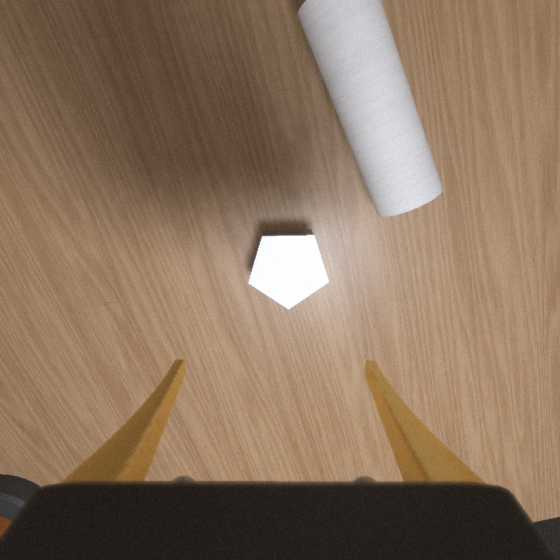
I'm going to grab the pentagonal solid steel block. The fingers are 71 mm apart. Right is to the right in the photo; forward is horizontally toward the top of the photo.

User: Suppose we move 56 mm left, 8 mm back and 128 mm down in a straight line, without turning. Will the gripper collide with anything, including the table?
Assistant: Yes.
